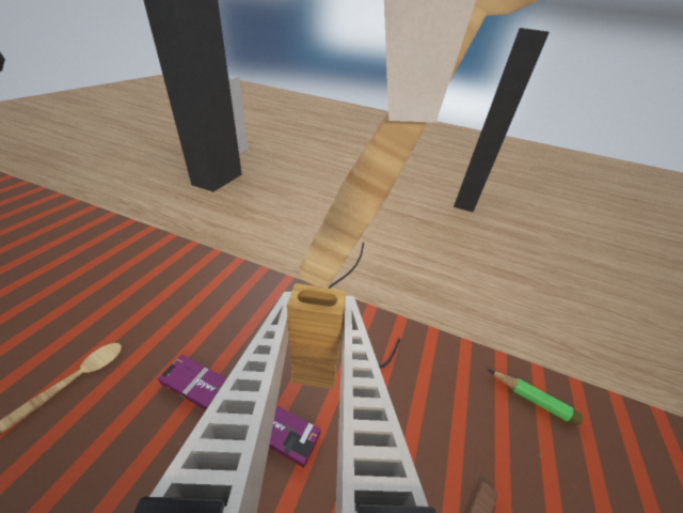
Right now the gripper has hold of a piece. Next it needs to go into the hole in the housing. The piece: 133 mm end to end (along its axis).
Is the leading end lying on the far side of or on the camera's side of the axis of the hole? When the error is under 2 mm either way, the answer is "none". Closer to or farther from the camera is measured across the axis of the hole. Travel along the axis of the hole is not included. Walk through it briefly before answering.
Leading end at (311, 280), hole at (317, 297)
Gap along the axis ≈ 4.2 mm
Pushed straight in, it lands at (311, 288)
Its miss has a component of 9.5 px away from the camera
Scale that way ≈ 1.91 px/mm
Offset = 9.5 / 1.91 = 5.0 mm
So: Far side

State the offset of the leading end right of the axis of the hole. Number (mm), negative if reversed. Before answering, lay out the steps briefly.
Leading end at (311, 280), hole at (317, 297)
Gap along the axis ≈ 4.2 mm
Pushed straight in, it lands at (311, 288)
Its miss has a component of 6.5 px left
Scale that way ≈ 2.58 px/mm
Offset = 6.5 / 2.58 = 2.5 mm
So: -2.5

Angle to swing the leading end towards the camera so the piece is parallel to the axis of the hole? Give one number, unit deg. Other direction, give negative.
+5
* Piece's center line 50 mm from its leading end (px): (373, 176)
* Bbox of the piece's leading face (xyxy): [301, 275, 320, 286]
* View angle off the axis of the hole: 41°
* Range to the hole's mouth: 11.8 cm
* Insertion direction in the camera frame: [-0.09, 0.77, 0.64]
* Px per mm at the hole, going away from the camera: 2.0
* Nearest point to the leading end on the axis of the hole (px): (317, 290)
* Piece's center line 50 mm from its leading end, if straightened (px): (312, 155)
